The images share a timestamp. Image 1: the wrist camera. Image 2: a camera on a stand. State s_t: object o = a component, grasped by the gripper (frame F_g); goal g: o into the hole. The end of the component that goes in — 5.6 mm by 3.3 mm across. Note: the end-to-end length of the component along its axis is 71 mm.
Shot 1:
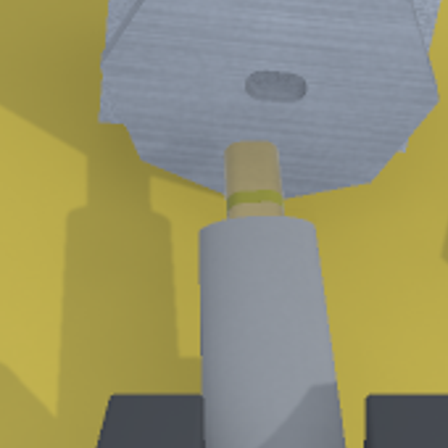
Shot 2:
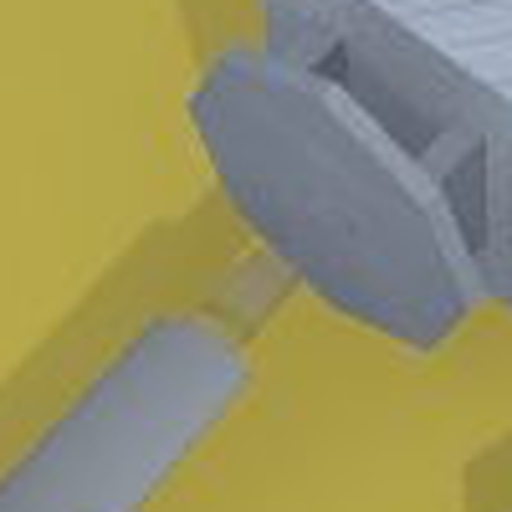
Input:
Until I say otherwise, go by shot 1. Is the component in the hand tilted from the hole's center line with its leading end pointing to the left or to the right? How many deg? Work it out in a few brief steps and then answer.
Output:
Leading end at (250, 152)
30 mm back along its center line: (269, 390)
If it were straight, that would be at (243, 387)
The difference has a component of 26.3 px to the right
At about 11.44 px/mm, that's 26.3 / 11.44 = 2.3 mm
Its back end leans asin(2.3 / 30) = 4° that way, so its leading end points to the left
Answer: 4° left

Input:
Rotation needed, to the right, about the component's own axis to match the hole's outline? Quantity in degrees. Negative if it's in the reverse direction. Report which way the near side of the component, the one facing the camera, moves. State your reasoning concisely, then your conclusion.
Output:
Across its leading end, its midline runs from (223, 153) to (278, 151)
Matched to the hole, that would run from (223, 151) to (278, 153)
So it's rolled about 7° to the left
Answer: 7

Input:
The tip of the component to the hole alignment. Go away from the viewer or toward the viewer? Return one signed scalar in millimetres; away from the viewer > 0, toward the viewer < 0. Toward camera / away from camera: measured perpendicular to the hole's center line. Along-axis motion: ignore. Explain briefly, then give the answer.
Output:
Shot 1: leading end at (250, 152), hole at (275, 87)
Shot 2: leading end at (278, 264), hole at (330, 212)
Let g be the gap along the axis, d the offset away from shot 1's camera, and s the offset to the right in shot 1
s ≈ -2.4 mm
In shot 1 it looks 6.6 mm out along the axis: 0.66 g + 0.76 d + 0.01 s = 6.6
In shot 2 it looks 6.7 mm out along the axis: 0.92 g + 0.33 d - 0.2 s = 6.7
Solving: g = 5.3 mm, d = 4.1 mm
Answer: -4.1

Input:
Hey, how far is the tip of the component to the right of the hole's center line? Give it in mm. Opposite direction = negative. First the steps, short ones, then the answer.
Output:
Leading end at (250, 152), hole at (275, 87)
Gap along the axis ≈ 5.2 mm
Pushed straight in, it lands at (252, 117)
Its miss has a component of 23.1 px to the left
Scale that way ≈ 9.82 px/mm
Offset = 23.1 / 9.82 = 2.4 mm
Answer: -2.4

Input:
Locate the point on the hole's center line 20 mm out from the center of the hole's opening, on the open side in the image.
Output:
(273, 228)

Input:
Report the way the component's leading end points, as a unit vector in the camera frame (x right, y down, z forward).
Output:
[-0.07, -0.64, 0.76]

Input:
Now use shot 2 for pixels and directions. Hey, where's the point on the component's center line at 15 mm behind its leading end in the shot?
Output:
(175, 378)

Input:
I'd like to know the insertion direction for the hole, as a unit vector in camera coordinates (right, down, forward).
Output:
[0.63, -0.65, 0.42]

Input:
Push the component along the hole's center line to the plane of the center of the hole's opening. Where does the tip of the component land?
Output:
(316, 227)

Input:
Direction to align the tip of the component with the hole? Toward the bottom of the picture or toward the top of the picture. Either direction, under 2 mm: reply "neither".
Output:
neither
